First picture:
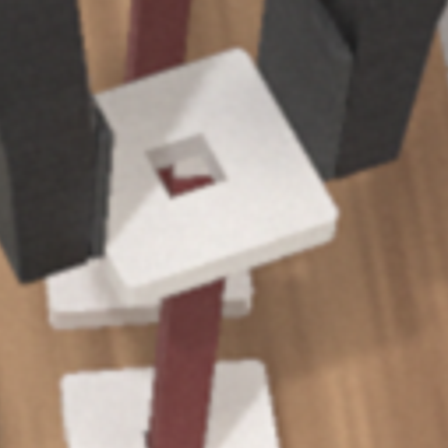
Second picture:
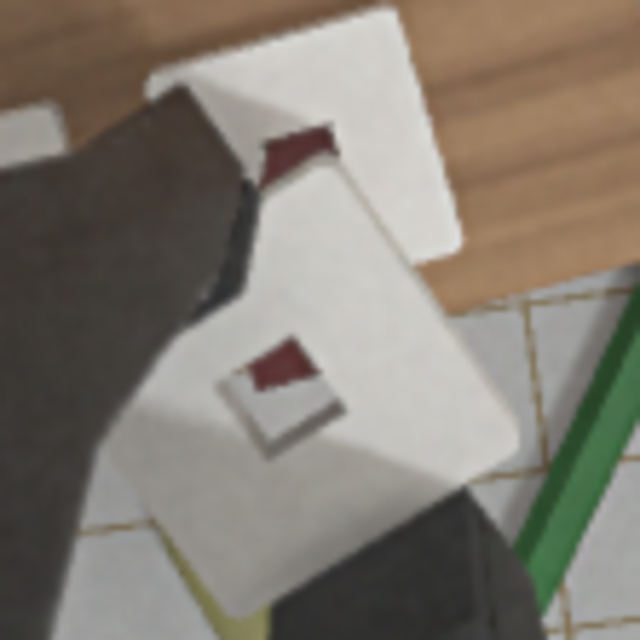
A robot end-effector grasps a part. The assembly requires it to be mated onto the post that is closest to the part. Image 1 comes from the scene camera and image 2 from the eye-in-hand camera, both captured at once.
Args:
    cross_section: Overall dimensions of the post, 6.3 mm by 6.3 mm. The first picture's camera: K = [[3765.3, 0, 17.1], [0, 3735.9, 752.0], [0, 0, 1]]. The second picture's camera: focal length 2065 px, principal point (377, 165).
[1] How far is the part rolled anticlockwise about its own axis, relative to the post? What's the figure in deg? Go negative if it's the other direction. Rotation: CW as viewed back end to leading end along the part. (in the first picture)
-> 17.2

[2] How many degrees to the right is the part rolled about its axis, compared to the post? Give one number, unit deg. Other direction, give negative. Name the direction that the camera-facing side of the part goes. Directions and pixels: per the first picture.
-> 17.2
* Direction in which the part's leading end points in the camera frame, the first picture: [-0.02, 0.47, 0.88]
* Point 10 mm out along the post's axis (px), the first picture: (209, 144)
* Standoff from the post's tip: 1 mm
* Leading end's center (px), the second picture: (283, 379)
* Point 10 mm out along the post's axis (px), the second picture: (277, 391)
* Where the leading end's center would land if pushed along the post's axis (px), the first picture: (183, 193)
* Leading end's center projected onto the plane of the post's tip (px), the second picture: (283, 373)
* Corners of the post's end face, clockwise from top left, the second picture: (231, 318), (311, 296), (335, 371), (256, 393)
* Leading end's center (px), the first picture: (184, 188)
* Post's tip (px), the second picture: (283, 345)
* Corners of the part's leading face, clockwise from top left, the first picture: (32, 137), (240, 69), (337, 239), (125, 311)
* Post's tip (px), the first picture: (203, 197)

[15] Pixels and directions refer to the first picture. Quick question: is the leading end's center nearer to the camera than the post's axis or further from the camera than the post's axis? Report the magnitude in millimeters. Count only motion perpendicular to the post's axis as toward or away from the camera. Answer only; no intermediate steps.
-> 0 mm
